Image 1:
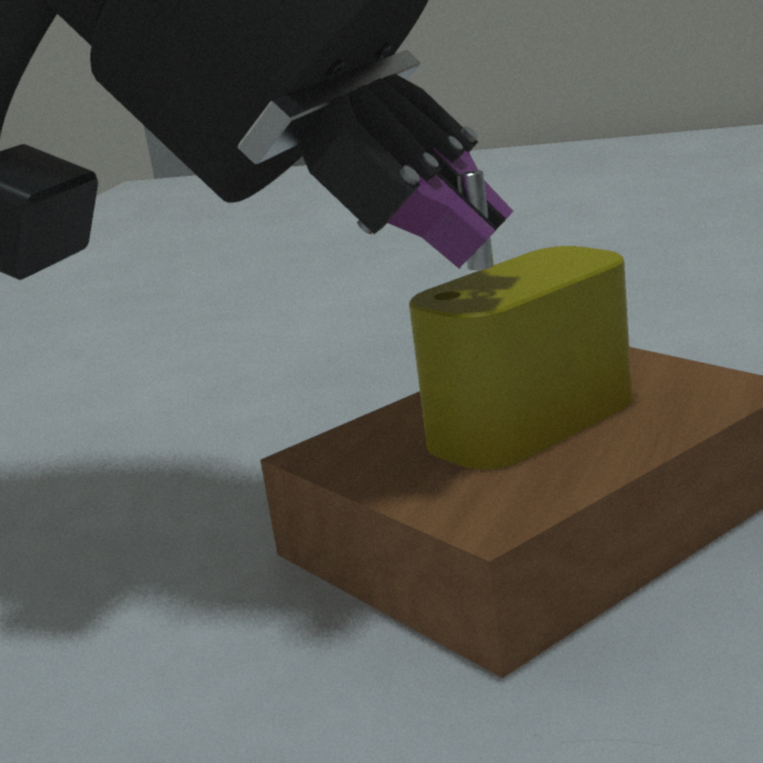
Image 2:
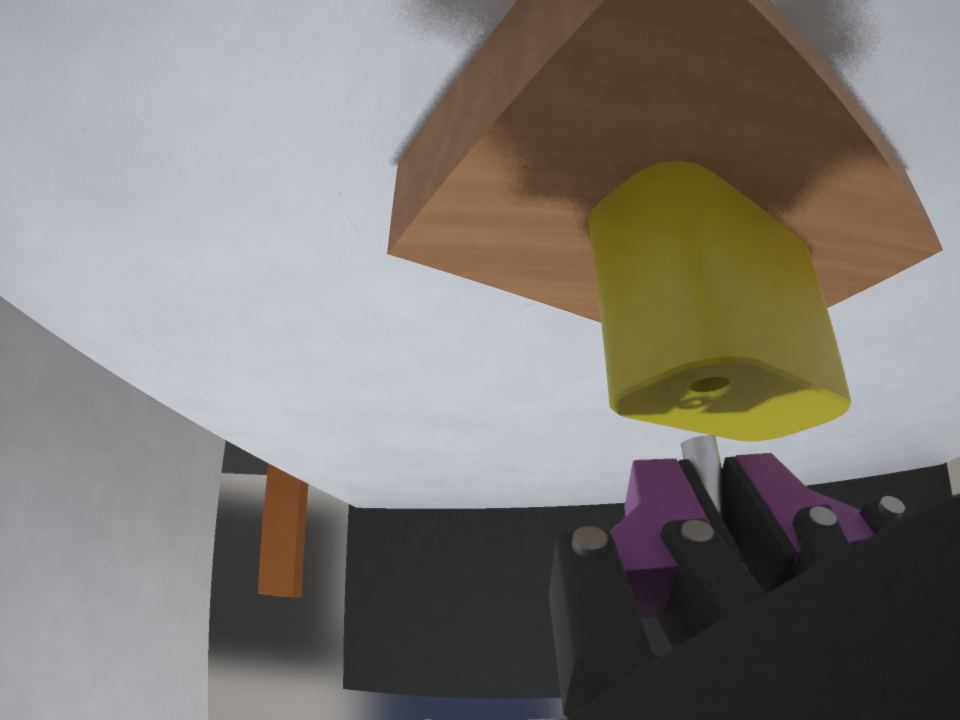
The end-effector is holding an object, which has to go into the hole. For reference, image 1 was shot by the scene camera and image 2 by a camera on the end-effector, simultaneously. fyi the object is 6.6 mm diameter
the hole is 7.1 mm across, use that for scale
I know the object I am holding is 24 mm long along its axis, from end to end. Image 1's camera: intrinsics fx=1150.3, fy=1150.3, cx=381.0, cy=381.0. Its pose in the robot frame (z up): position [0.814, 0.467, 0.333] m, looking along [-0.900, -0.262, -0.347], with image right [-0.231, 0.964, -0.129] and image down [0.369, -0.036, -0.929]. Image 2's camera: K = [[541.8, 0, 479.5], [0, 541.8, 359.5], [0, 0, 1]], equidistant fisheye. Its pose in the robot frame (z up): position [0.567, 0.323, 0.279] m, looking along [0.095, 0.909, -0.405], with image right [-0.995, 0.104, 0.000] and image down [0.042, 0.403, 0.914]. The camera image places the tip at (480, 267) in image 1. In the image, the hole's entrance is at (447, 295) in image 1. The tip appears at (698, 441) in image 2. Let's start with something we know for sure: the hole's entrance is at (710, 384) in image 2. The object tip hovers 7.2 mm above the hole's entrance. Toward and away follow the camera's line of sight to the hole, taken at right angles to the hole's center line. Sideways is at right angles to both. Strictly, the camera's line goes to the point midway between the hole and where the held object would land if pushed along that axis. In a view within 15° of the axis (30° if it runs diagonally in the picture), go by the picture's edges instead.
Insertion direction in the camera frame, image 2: [0.00, -0.91, 0.40]
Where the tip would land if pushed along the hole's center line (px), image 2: (693, 403)
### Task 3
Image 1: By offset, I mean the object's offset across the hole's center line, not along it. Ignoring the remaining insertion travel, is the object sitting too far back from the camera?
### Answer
No.
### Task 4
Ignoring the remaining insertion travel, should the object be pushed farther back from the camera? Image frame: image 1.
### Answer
Yes.
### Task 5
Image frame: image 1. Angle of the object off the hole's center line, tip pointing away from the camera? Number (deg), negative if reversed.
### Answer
-3
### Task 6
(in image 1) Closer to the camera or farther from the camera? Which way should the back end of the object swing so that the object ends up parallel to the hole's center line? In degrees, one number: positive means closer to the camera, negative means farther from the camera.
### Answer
3
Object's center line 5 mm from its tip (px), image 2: (703, 467)
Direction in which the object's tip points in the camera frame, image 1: [0.14, 0.95, 0.29]
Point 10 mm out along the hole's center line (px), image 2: (718, 442)
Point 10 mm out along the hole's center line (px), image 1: (442, 258)
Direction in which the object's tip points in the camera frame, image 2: [-0.05, -0.90, 0.43]
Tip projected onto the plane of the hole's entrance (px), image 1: (483, 294)
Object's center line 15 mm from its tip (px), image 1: (473, 207)
